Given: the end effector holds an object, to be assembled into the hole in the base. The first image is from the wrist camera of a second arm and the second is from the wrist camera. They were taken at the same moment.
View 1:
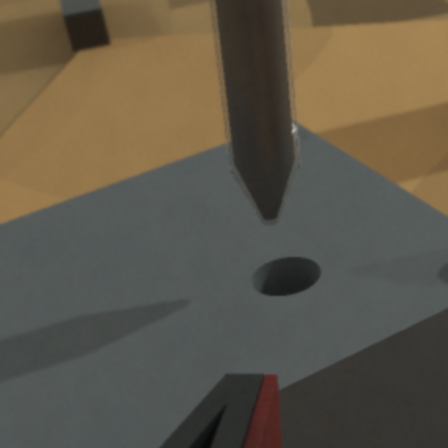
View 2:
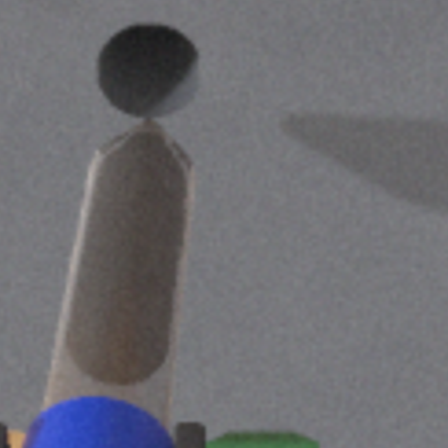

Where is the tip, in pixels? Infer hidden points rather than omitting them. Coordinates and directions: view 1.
[270, 221]
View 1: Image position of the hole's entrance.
[286, 275]
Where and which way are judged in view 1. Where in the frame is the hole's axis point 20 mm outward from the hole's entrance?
[263, 153]
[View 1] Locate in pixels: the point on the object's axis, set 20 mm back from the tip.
[257, 89]
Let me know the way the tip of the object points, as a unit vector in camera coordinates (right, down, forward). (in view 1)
[0.02, 0.86, 0.51]
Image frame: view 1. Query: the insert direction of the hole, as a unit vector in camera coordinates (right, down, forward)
[0.09, 0.84, 0.53]
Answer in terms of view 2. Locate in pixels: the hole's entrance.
[149, 71]
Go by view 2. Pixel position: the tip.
[149, 131]
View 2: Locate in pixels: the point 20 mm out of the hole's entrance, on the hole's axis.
[148, 183]
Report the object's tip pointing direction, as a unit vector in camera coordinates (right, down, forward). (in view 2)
[0.07, -0.67, 0.74]
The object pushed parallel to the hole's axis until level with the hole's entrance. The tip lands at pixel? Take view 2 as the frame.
[149, 84]
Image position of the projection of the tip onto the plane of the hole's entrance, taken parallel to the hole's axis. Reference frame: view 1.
[280, 272]
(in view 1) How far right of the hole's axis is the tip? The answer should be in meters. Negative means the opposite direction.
-0.0007
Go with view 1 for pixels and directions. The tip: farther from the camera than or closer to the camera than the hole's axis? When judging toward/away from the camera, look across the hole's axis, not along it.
farther
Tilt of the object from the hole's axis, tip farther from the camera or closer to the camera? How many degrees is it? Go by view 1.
1° closer
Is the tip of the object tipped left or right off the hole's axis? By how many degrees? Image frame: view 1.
4° left
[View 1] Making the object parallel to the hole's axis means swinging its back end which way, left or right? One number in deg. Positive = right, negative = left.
-4
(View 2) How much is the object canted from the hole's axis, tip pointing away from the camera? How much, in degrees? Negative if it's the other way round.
1
